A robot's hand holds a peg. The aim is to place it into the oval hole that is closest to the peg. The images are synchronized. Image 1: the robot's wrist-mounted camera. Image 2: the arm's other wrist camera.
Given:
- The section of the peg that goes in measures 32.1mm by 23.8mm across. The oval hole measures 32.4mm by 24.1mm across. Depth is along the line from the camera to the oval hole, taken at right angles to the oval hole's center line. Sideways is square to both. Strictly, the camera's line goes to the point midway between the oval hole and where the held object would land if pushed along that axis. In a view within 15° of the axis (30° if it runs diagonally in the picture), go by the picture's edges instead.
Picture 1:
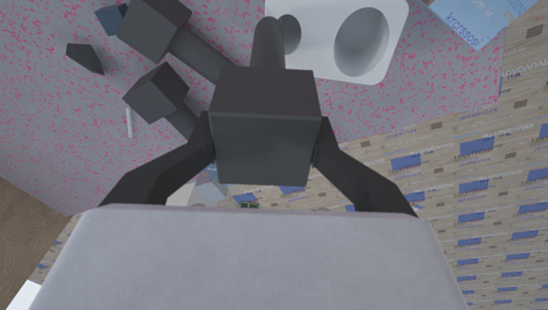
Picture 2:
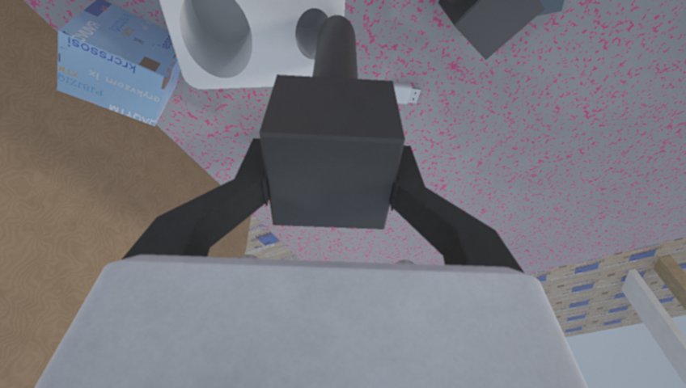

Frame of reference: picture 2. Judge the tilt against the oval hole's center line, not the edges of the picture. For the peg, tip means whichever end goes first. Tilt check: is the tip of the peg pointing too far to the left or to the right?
right
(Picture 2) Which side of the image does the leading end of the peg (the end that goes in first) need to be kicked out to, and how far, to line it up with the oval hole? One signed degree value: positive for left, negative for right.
9°
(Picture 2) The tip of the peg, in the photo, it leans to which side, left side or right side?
right
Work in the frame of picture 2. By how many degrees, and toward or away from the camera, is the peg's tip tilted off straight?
5 degrees, away from the camera.
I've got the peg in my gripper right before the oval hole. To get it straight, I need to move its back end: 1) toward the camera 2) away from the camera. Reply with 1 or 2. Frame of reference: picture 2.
2
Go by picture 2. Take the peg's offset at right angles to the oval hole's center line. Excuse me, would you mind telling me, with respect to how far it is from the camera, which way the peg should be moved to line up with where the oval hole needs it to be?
Nearer the camera
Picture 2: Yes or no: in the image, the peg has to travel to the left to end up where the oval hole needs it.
Yes
